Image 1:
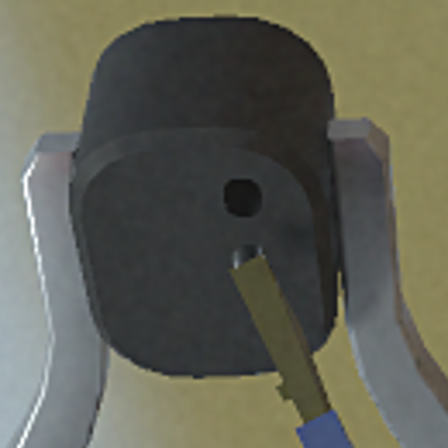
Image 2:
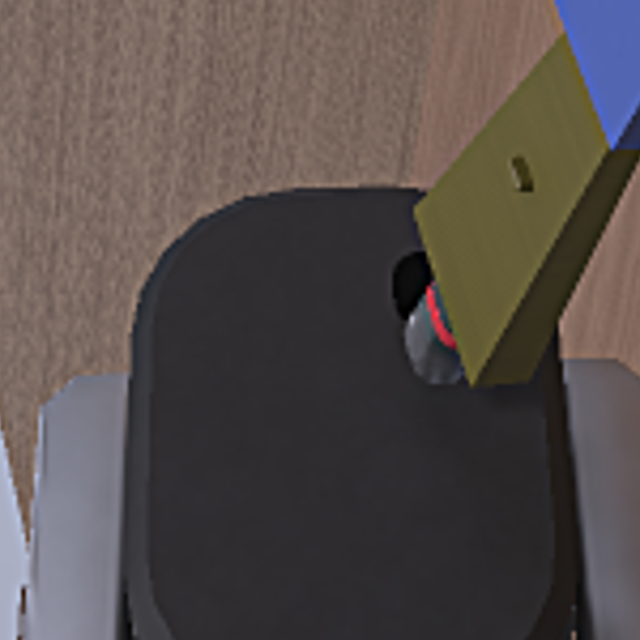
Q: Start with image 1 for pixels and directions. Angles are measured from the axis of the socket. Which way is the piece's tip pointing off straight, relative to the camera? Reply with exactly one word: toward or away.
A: away

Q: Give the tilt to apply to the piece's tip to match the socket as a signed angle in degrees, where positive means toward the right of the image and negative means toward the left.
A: +18°

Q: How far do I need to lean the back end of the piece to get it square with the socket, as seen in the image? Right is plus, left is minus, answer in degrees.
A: -18°

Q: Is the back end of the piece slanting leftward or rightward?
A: It slants rightward.

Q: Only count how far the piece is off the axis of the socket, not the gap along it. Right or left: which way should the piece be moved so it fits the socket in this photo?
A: left

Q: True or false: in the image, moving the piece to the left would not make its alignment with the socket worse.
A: True

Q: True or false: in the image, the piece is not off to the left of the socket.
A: True

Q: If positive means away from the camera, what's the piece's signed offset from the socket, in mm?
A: +4.4 mm

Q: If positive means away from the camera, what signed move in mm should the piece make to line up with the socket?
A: -4.4 mm

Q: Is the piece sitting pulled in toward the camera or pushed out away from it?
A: Pushed out away from the camera, 4.4 mm.

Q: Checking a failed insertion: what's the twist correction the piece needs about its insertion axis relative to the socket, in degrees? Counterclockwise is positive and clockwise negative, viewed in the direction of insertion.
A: -14°
